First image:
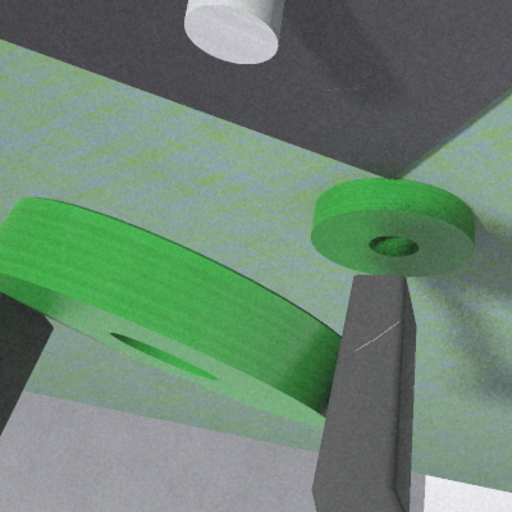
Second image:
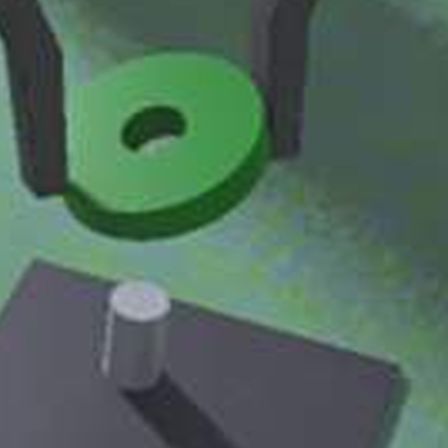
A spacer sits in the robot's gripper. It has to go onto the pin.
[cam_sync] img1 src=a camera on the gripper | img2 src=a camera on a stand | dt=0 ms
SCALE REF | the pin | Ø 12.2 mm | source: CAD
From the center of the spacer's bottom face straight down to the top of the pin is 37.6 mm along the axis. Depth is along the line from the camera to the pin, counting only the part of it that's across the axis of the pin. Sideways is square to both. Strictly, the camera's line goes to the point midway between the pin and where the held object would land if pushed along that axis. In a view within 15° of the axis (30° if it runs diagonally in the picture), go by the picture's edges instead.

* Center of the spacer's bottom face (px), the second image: [163, 160]
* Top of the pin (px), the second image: [140, 300]
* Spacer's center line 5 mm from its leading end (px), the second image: [157, 143]
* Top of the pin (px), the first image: [232, 36]
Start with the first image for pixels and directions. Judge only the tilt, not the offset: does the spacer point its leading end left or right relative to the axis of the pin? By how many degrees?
Right, 18.2 deg
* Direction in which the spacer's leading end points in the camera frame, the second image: [0.25, 0.62, 0.75]
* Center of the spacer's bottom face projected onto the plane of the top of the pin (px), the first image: [242, 43]
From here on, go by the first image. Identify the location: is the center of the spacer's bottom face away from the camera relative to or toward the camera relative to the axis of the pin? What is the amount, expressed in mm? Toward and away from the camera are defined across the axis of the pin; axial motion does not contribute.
Away, 1.0 mm
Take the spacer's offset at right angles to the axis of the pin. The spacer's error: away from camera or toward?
Away from the camera.
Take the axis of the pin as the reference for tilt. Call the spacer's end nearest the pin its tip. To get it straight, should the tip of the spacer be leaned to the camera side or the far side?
Lean it 9.4° to the far side.
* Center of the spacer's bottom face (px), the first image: [201, 293]
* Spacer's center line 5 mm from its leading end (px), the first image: [181, 329]
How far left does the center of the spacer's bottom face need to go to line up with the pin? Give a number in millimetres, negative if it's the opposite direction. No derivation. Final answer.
1.4
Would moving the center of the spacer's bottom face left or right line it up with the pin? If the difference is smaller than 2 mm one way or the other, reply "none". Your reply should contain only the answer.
none
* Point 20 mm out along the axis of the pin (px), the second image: [148, 226]
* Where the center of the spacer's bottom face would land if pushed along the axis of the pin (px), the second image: [146, 304]
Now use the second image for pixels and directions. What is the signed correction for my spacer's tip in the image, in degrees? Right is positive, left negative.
-18.3°
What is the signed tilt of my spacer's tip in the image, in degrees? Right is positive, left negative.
18.3°
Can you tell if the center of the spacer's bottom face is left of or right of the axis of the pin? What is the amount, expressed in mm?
Right, 1.4 mm
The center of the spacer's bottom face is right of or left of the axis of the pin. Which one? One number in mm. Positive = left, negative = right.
-1.4
